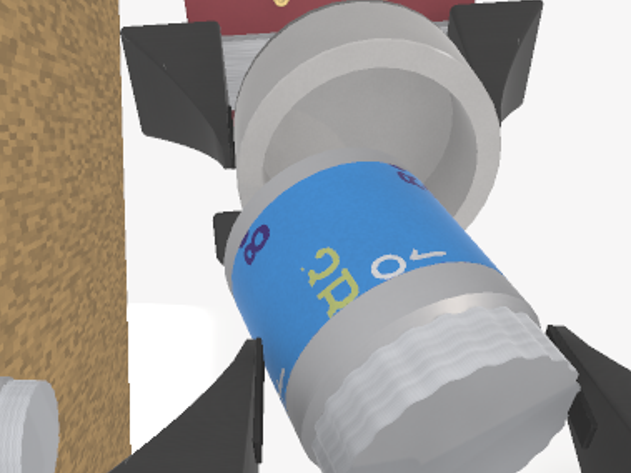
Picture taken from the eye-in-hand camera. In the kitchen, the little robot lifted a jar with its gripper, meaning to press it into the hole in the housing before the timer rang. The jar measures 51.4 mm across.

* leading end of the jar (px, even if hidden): (324, 240)
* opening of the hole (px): (370, 176)
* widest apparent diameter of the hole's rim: 221 px
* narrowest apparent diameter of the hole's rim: 188 px
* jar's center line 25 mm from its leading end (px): (369, 308)
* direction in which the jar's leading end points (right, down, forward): [-0.38, -0.69, 0.61]
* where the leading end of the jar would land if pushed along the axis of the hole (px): (311, 181)
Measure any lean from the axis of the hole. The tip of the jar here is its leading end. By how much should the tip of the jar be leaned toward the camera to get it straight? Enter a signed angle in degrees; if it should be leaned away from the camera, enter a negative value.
-8°
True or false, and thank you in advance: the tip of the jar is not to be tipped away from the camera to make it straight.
False
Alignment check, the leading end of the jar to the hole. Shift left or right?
right
